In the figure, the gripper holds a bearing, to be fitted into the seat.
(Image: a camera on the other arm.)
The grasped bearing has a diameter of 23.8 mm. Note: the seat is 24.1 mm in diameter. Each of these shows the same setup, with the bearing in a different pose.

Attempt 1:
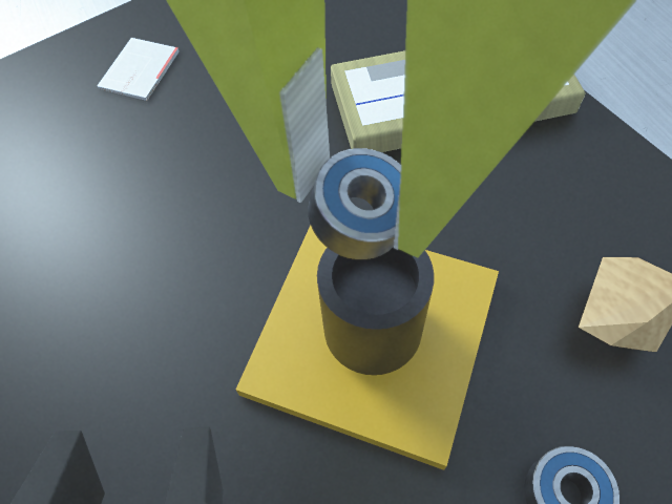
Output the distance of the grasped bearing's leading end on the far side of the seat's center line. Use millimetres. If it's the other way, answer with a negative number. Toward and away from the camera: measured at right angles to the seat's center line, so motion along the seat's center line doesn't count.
3
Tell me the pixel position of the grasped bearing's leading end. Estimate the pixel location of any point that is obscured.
[356, 213]
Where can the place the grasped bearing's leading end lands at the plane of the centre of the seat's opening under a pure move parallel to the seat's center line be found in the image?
[357, 266]

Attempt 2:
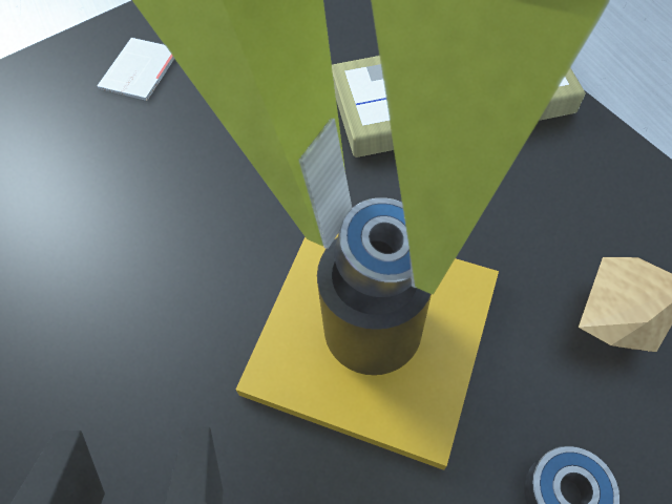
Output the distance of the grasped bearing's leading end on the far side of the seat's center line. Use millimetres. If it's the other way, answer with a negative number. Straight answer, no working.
2
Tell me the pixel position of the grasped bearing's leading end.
[378, 255]
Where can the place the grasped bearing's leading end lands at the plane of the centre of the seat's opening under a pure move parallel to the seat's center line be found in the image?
[377, 268]

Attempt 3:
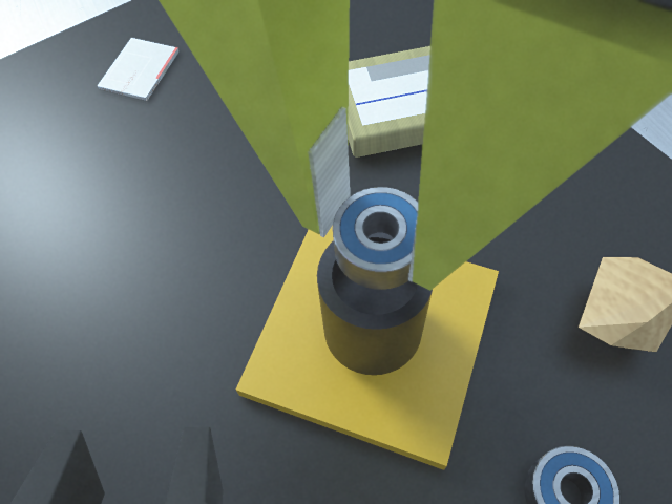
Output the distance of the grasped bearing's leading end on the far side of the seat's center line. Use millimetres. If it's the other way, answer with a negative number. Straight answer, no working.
2
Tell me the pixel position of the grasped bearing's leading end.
[380, 247]
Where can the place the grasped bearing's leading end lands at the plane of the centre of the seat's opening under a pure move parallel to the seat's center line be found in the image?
[378, 269]

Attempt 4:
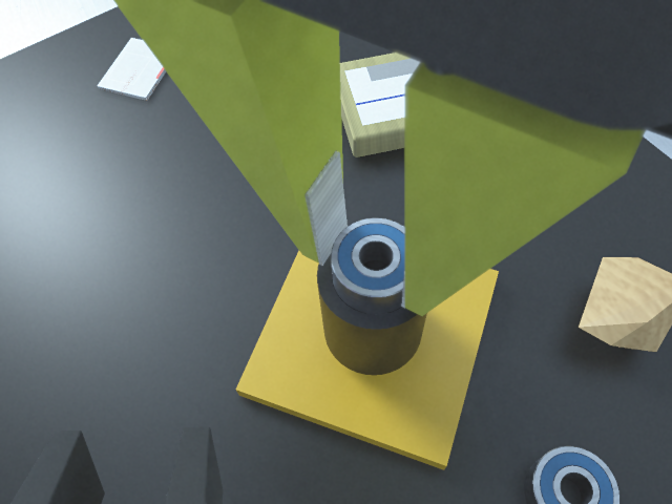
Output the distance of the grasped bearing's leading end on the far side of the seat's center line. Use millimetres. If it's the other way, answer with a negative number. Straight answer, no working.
0
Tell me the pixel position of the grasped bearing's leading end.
[375, 274]
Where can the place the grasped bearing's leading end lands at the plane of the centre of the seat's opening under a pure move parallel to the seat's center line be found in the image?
[375, 274]

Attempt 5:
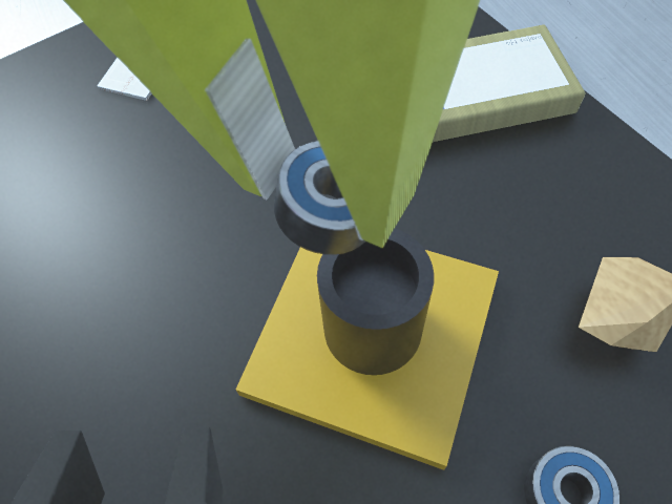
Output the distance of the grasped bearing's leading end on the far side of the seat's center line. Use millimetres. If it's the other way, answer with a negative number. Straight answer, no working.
0
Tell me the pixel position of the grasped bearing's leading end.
[325, 210]
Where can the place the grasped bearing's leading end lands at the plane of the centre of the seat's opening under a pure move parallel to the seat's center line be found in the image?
[331, 275]

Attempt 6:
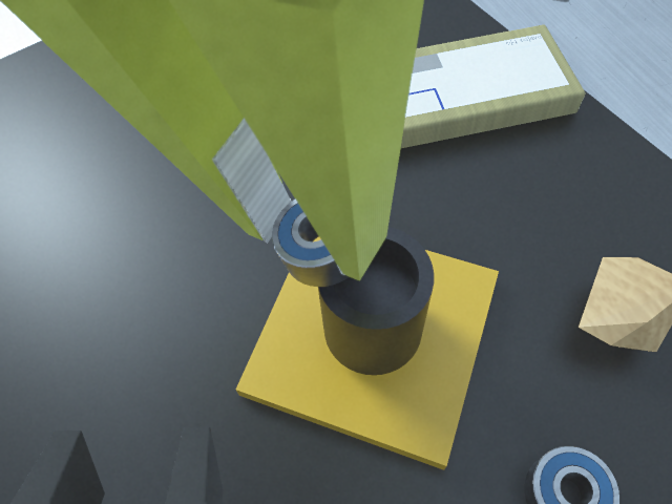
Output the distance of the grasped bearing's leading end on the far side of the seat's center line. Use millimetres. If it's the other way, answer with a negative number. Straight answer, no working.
6
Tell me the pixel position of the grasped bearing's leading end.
[325, 248]
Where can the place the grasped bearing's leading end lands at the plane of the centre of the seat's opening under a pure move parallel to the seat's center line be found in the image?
[326, 257]

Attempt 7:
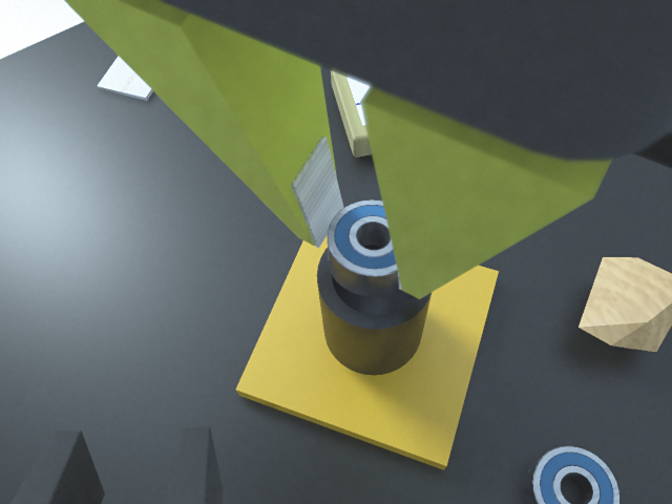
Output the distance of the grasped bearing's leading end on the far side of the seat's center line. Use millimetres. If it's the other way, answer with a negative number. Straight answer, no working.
2
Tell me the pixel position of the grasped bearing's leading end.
[371, 258]
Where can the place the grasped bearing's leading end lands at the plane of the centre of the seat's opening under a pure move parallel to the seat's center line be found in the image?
[371, 267]
